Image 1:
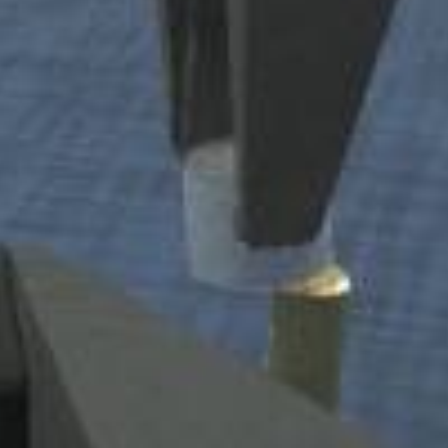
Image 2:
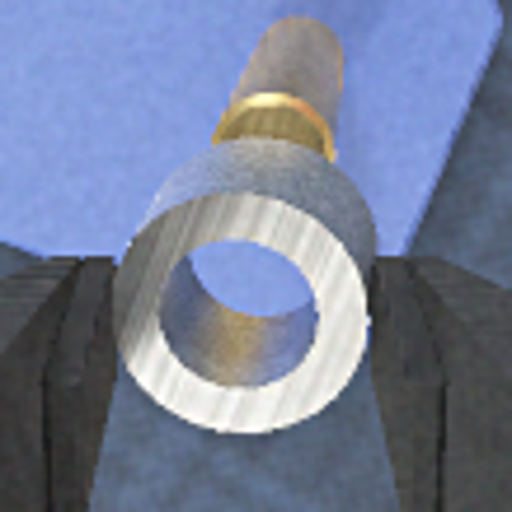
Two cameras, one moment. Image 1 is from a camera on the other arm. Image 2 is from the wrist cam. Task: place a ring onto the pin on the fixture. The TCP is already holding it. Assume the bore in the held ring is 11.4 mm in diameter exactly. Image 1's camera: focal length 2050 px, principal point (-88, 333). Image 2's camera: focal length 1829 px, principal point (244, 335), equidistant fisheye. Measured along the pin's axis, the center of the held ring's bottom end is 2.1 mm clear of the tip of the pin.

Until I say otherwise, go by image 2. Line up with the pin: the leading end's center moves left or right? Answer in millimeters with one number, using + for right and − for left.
1
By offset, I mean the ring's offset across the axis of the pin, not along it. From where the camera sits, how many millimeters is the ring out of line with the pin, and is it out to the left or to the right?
1 mm, to the left
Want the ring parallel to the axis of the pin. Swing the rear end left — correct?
No
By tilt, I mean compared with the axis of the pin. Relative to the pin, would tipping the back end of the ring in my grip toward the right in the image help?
Yes
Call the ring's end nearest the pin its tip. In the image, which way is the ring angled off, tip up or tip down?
Tip up
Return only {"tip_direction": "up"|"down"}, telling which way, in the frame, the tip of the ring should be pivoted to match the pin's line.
{"tip_direction": "down"}
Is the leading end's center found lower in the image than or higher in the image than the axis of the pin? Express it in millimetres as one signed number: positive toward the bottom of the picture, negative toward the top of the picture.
7
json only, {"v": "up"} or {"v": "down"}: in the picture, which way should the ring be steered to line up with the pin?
{"v": "up"}
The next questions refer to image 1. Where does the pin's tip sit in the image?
(312, 274)
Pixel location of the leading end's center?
(260, 263)
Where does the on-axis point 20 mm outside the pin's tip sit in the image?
(324, 129)
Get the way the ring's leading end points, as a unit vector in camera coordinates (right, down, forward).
[0.12, 0.90, 0.41]
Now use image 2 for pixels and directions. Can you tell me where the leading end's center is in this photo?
(261, 248)
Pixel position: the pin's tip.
(271, 156)
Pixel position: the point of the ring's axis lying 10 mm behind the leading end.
(245, 293)
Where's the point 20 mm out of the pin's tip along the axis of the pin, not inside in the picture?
(256, 210)
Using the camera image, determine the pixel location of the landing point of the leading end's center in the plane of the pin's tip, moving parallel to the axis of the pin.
(263, 242)
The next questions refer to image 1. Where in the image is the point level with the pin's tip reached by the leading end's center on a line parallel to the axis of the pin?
(259, 277)
